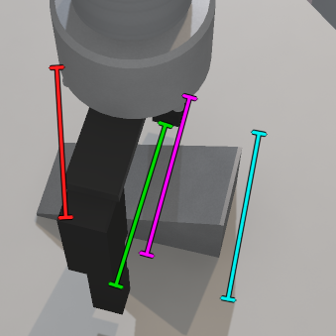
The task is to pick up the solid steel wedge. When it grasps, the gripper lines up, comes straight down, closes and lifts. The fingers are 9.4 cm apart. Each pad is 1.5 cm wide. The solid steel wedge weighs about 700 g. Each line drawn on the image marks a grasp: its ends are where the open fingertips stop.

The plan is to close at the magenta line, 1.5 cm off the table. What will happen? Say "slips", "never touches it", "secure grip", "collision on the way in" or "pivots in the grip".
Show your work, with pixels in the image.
Open fingertips: (146, 254) and (189, 97)
Way in: clear.
The fingers overlap it by 1.5 cm from their tips.
Width at the pads: 4.3 cm
Once gripped, the pads press on it head-on.
Weight: about 700 g
Center of mass: (163, 194), 0.1 cm horizontally from the middle of where it's gripped
The pads can hold that.
Answer: secure grip
